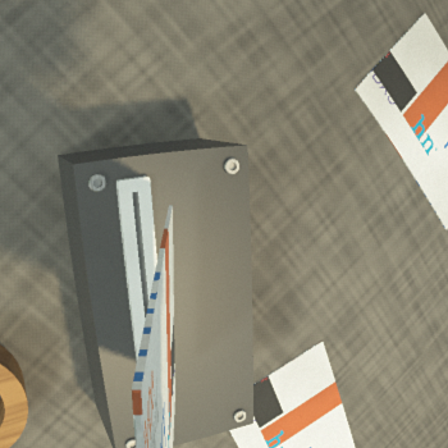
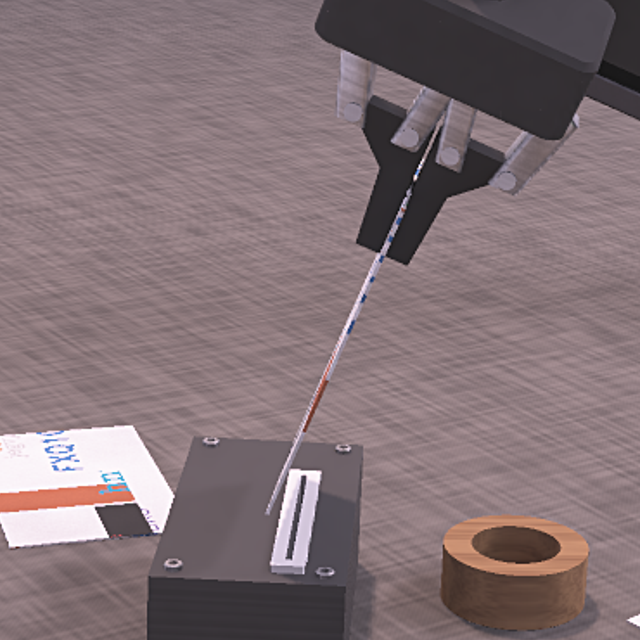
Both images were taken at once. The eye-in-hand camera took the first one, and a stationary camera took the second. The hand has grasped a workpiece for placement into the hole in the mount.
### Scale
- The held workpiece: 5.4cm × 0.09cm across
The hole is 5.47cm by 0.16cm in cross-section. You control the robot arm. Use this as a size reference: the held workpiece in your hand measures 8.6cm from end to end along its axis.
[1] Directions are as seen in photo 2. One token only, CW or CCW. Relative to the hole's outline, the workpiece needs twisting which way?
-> CCW
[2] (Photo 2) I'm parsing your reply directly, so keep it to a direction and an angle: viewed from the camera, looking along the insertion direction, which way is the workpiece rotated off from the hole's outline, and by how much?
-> clockwise 4°
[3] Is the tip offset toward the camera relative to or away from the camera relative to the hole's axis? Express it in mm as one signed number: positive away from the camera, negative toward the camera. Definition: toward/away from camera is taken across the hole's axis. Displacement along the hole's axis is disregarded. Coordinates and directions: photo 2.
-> +2.5
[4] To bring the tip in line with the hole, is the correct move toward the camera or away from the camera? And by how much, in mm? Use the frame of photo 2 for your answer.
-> 2.5 mm toward
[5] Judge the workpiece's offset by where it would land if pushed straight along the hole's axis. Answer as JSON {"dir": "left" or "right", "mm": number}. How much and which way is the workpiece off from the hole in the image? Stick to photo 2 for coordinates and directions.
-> {"dir": "left", "mm": 4.2}
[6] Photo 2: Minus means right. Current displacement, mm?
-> 4.2 mm
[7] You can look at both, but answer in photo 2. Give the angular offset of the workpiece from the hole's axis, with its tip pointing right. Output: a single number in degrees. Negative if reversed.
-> -20
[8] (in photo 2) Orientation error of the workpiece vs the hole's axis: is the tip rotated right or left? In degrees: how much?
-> 20° left
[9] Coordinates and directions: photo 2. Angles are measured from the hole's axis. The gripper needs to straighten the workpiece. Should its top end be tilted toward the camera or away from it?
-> away
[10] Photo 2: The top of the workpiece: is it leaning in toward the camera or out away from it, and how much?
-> In toward the camera, 2 degrees
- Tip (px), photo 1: (172, 307)
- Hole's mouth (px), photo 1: (144, 290)
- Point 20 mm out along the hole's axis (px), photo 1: (167, 316)
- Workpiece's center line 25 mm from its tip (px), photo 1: (168, 350)
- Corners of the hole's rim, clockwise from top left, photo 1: (132, 195), (138, 194), (156, 373), (151, 374)
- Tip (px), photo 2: (282, 475)
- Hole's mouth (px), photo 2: (296, 515)
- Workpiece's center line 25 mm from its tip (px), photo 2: (319, 392)
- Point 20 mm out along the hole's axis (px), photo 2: (299, 444)
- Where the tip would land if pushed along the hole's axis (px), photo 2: (281, 511)
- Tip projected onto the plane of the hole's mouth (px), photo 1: (160, 294)
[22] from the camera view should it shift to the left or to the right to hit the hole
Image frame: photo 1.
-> to the left
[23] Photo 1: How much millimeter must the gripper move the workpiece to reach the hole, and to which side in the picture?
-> 4.5 mm to the left
